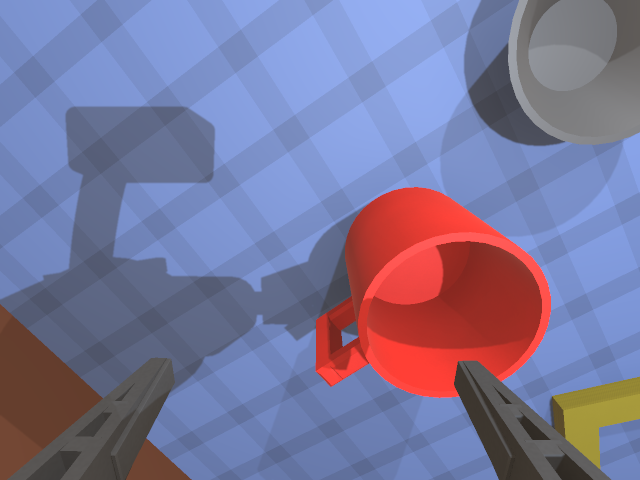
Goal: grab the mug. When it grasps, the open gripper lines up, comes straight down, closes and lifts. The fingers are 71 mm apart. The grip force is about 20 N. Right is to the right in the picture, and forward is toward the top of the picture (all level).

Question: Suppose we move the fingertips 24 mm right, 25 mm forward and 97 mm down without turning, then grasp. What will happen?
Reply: A finger hits the mug on the way in.

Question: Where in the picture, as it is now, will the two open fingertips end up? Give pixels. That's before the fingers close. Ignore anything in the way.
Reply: (291, 187) and (440, 189)

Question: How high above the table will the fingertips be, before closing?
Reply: 33 mm
